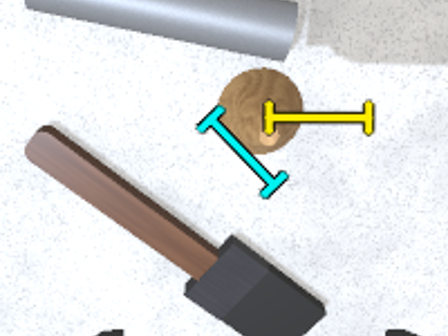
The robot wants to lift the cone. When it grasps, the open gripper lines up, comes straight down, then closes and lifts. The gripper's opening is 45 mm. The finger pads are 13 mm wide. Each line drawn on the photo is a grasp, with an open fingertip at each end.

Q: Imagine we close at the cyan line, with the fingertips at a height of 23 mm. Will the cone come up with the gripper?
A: No.
